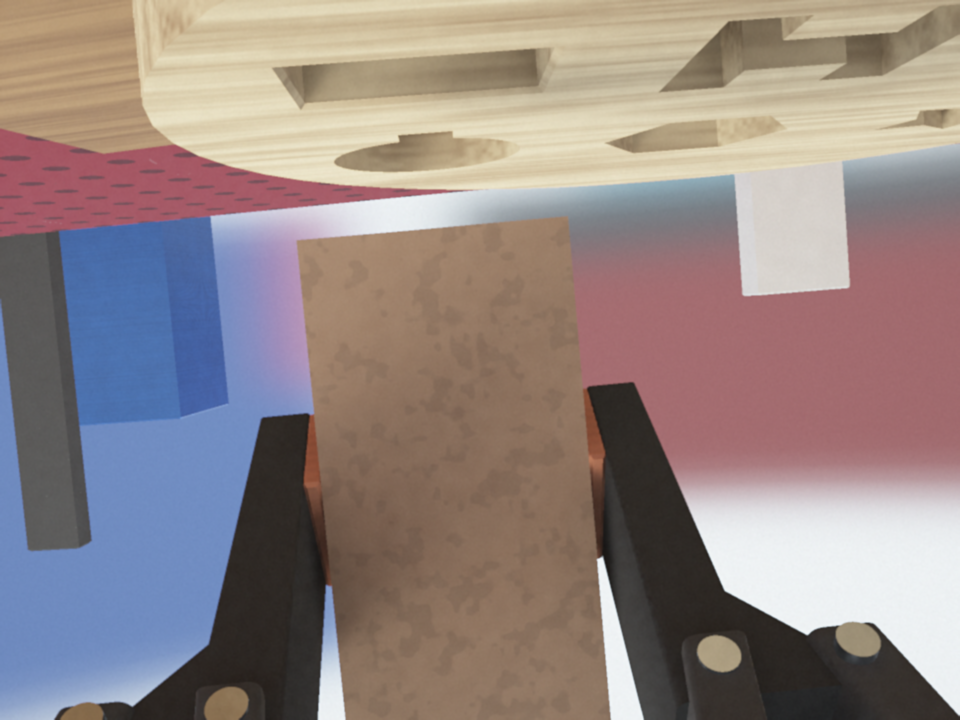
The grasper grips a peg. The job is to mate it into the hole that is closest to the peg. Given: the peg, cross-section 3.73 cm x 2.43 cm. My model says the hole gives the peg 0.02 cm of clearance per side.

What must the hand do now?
It's lined up and straight, so slide it straight in.
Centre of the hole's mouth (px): (421, 81)
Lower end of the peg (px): (433, 235)
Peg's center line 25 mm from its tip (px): (449, 401)
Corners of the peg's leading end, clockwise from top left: (296, 240), (568, 216), (547, 231), (319, 251)
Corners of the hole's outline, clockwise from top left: (279, 68), (557, 48), (538, 91), (305, 109)
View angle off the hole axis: 76 deg
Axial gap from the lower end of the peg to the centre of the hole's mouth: 22.8 mm
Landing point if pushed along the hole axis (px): (420, 81)
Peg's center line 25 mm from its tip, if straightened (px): (447, 401)
